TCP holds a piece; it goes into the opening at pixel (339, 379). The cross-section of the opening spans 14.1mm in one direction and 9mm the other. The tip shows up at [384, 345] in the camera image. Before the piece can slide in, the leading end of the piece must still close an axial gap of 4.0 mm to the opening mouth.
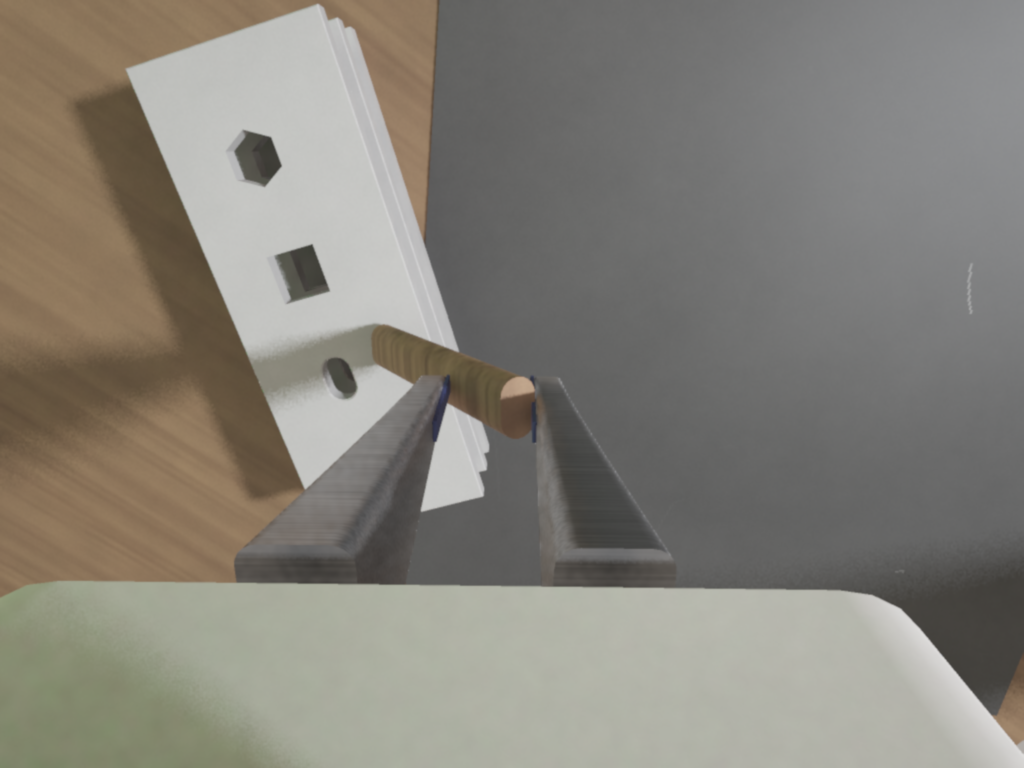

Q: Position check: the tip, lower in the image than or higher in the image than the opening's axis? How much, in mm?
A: Higher, 12 mm
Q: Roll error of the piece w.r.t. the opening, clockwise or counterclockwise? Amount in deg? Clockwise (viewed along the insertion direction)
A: Clockwise, 16°
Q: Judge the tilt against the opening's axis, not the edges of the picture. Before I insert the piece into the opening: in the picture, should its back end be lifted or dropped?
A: Dropped
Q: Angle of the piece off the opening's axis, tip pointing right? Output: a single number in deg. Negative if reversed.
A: -31
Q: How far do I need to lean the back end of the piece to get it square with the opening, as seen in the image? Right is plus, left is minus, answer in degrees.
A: -31°
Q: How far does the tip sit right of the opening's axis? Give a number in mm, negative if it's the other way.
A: +16
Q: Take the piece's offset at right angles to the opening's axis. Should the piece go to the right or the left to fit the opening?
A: It should go to the left.
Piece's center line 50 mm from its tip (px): [454, 378]
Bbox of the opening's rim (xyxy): [321, 358, 356, 399]
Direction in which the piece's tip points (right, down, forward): [-0.49, -0.21, 0.84]
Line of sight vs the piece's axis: 21°
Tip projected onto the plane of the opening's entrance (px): [387, 342]
